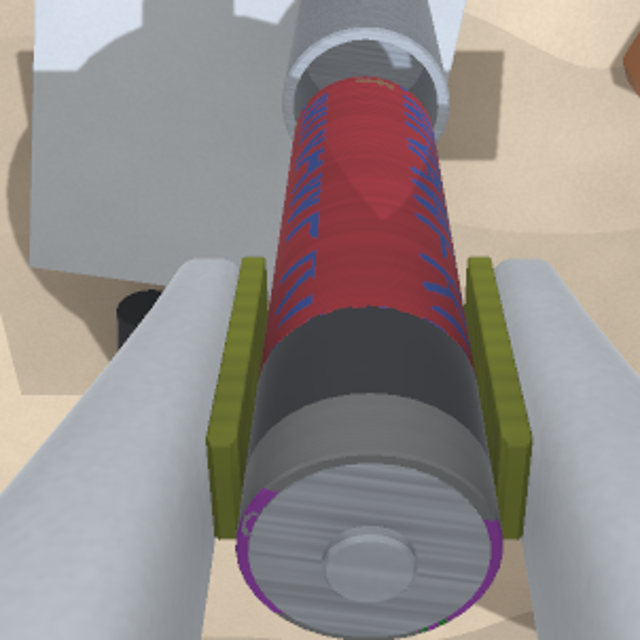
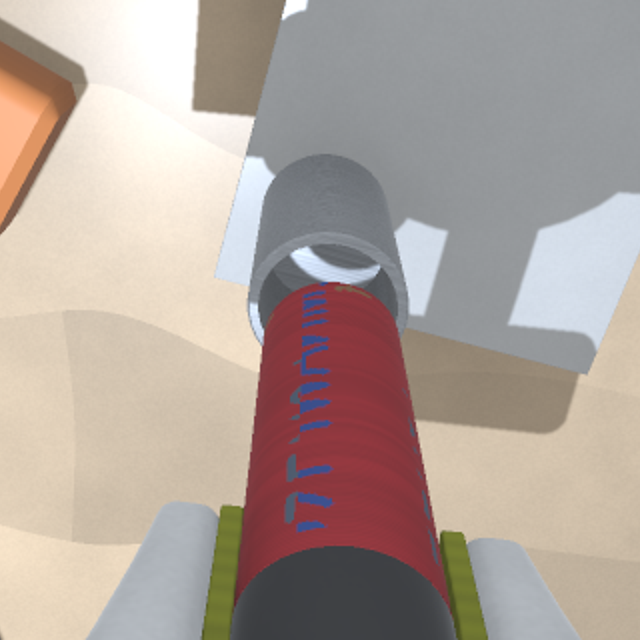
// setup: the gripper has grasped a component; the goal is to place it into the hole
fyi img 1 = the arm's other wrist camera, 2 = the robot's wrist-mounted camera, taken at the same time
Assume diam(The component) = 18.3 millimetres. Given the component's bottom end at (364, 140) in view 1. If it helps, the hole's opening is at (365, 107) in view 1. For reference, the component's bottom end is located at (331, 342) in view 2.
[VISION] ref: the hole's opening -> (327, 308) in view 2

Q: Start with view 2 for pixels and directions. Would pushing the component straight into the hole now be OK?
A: Yes. It's lined up and straight, so slide it straight in.
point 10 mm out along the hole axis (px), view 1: (366, 138)
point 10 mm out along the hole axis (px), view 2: (328, 342)
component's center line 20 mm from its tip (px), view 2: (334, 429)
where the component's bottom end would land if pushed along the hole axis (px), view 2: (329, 308)
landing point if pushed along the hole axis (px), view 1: (363, 108)
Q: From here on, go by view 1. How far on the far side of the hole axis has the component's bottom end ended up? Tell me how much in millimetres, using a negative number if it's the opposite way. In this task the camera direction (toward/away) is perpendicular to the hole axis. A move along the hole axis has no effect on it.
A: 0.1
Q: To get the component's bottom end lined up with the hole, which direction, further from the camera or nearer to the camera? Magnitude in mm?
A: 0.1 mm nearer
